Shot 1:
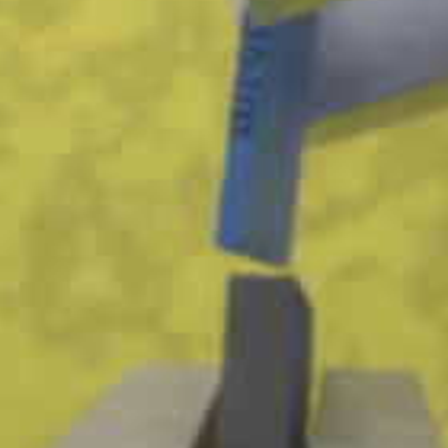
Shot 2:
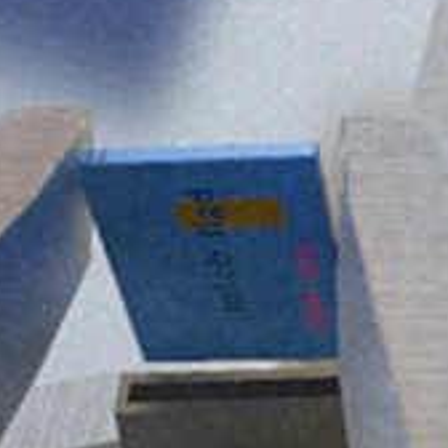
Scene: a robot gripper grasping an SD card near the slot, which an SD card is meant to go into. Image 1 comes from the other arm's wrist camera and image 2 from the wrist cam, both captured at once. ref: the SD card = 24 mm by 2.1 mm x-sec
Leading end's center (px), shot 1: (255, 259)
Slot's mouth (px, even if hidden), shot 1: (275, 294)
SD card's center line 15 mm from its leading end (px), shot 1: (275, 90)
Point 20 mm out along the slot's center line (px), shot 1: (286, 68)
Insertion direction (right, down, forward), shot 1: [-0.02, 0.98, -0.19]
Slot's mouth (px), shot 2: (236, 389)
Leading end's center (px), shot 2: (249, 354)
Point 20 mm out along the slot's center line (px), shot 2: (219, 260)
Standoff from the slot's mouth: 3.2 mm
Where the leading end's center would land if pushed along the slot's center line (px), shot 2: (251, 373)
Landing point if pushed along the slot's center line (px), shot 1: (253, 296)
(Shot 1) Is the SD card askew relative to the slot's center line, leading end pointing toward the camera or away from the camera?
Away
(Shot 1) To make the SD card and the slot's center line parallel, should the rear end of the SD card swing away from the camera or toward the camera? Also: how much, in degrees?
5° away
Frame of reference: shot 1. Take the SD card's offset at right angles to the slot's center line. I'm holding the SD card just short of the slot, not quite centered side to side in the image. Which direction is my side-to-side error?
Leftward.
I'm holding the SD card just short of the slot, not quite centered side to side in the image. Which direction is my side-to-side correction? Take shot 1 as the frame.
Rightward.
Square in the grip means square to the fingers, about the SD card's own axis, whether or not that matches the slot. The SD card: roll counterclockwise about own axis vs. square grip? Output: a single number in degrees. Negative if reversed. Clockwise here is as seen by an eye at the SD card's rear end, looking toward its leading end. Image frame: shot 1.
-4
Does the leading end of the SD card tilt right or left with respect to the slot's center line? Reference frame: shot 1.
Left
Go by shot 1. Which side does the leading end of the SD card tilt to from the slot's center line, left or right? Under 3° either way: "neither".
Left
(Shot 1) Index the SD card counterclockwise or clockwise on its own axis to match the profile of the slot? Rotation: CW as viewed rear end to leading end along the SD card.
Counterclockwise
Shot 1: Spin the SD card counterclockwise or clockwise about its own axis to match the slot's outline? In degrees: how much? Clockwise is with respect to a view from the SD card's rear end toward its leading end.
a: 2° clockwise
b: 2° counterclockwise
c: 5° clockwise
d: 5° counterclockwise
d
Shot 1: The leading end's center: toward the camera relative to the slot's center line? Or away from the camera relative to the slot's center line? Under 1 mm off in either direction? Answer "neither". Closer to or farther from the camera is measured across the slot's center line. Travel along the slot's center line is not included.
Away
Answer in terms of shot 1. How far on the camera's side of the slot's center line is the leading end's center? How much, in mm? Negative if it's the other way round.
-1.8
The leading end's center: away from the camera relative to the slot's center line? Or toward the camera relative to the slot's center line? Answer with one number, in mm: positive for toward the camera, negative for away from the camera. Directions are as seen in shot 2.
-1.7
